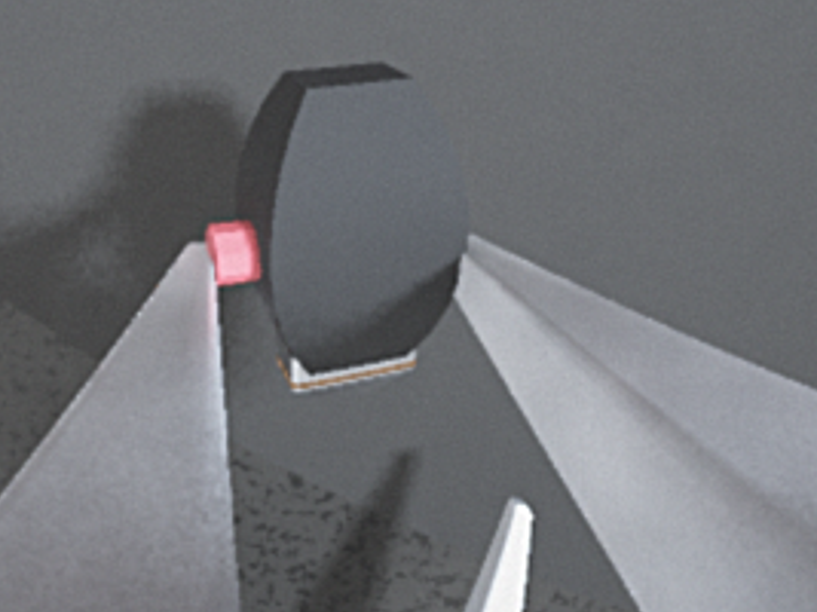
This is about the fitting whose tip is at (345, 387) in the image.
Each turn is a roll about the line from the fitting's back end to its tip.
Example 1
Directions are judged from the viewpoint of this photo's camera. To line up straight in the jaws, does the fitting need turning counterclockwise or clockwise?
Clockwise
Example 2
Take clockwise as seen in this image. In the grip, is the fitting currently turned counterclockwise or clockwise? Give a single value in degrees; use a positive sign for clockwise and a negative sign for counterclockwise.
-10
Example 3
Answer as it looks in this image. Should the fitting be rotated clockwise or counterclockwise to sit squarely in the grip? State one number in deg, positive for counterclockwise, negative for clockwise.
-10
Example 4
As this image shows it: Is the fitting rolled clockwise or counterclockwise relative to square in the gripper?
Counterclockwise
